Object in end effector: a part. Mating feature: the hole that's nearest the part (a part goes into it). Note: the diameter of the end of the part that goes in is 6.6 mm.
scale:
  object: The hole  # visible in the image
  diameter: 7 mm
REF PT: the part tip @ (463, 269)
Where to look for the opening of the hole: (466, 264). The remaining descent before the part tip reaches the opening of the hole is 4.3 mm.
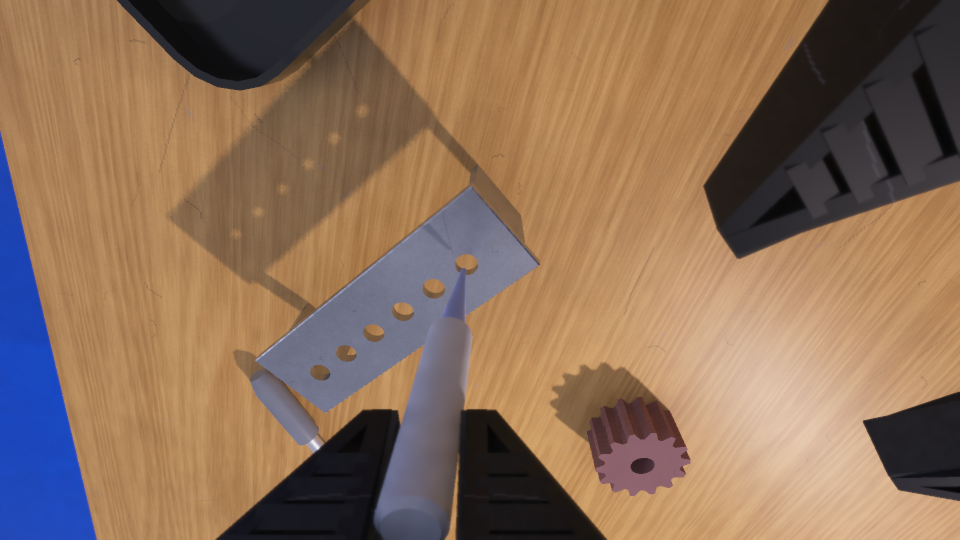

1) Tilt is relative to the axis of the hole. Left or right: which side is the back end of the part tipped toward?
Left
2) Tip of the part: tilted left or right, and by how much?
Right by 2°
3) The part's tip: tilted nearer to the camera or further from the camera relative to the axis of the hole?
further
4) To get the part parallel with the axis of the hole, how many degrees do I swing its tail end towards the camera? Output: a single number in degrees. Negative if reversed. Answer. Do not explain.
-6
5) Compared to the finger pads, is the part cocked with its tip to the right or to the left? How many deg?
right, 3 degrees
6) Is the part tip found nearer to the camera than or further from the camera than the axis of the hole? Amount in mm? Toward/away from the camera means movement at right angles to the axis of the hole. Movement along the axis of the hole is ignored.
nearer, 0.5 mm
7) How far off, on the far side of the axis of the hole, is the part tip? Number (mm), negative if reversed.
-0.5
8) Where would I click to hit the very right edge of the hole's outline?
(478, 265)
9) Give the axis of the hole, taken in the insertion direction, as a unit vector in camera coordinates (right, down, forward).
[0.02, -0.48, 0.88]
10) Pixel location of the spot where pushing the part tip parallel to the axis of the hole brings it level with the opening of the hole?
(464, 262)
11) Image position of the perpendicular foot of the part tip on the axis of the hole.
(465, 271)
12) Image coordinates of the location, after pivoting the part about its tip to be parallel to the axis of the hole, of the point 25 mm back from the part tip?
(458, 319)
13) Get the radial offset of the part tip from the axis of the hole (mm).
0.8 mm
